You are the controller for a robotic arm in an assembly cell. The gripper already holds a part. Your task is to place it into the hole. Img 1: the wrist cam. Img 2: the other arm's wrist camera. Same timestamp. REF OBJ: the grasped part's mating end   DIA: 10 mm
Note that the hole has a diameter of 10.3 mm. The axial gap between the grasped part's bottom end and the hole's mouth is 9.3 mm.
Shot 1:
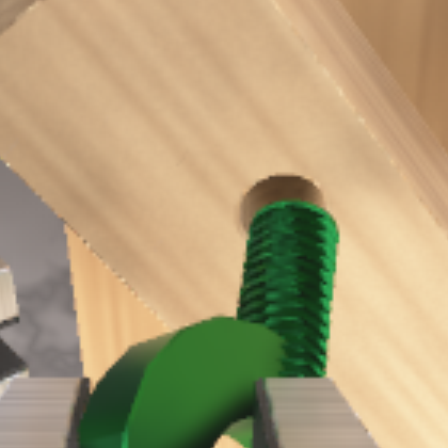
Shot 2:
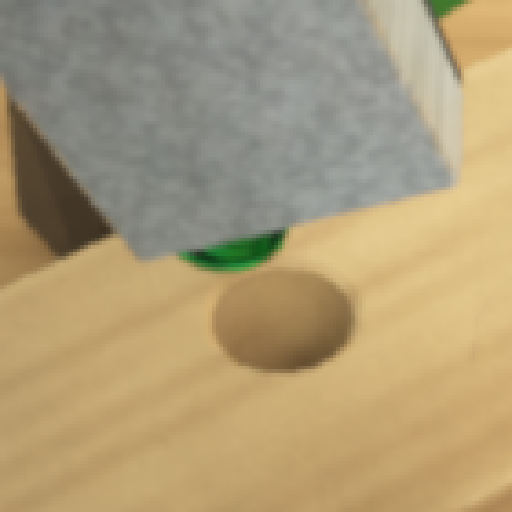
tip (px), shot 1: (294, 228)
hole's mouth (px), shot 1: (283, 214)
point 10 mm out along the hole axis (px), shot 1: (290, 263)
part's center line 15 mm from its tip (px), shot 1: (280, 339)
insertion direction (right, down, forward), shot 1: [0.00, -0.62, 0.78]
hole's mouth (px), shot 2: (282, 313)
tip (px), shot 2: (216, 215)
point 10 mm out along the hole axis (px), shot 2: (277, 212)
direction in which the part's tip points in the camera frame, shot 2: [-0.28, 0.44, 0.85]
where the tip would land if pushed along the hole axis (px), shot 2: (225, 308)
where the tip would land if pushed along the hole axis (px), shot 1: (287, 184)
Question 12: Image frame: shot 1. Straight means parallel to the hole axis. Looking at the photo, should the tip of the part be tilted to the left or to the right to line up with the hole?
To the left.
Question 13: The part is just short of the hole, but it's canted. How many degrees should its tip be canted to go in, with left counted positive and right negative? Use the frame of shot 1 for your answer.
+12°
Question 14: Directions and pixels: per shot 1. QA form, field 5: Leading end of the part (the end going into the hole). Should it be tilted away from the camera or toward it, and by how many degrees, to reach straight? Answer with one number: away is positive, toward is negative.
15°
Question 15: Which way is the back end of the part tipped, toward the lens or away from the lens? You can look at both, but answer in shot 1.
Away from the lens
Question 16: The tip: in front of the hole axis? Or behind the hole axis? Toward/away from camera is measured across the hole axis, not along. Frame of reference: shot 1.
in front
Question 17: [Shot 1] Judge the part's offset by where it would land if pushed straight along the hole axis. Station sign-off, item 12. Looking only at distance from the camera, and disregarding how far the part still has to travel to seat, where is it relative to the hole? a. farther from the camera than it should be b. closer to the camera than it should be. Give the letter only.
b
